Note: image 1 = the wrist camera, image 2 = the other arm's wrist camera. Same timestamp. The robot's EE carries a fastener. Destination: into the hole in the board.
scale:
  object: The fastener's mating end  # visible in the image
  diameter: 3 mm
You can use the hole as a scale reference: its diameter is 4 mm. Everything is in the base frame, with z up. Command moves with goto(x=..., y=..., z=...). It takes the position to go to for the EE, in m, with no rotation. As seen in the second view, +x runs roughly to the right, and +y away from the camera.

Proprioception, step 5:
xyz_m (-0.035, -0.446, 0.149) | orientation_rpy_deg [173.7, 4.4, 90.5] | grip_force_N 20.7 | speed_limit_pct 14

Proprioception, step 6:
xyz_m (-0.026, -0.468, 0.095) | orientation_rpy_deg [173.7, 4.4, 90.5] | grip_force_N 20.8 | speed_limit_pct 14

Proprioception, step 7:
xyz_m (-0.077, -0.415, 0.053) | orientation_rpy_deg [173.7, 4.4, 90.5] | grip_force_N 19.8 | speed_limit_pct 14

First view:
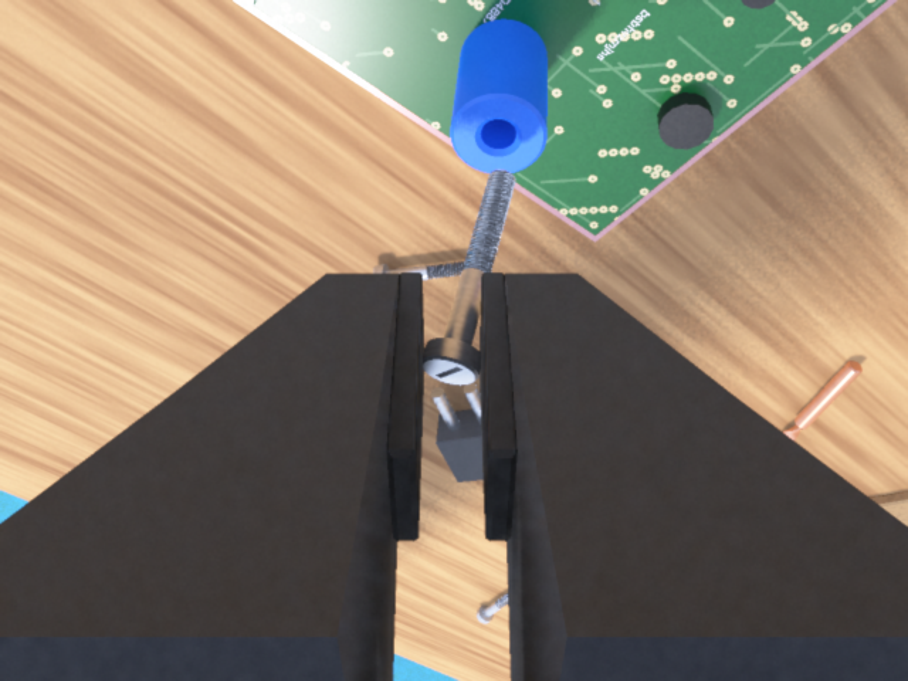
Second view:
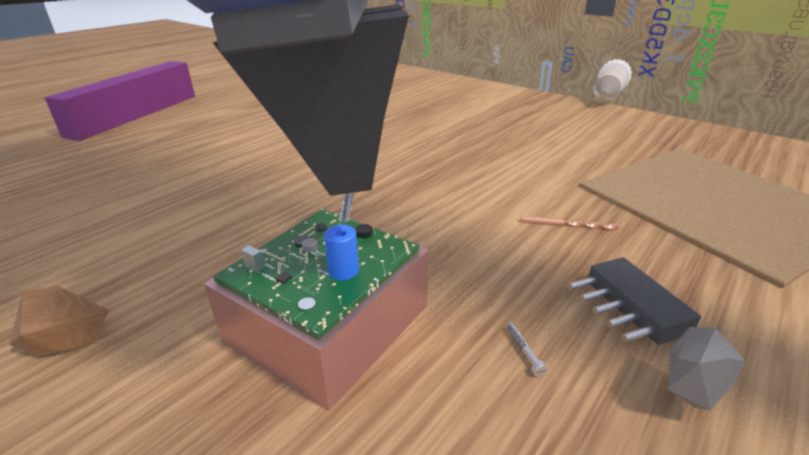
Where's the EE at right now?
(-0.077, -0.415, 0.053)
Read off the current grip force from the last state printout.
19.8 N
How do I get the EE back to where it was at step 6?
goto(x=-0.026, y=-0.468, z=0.095)
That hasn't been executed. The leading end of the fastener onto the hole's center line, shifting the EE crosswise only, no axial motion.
goto(x=-0.079, y=-0.416, z=0.053)
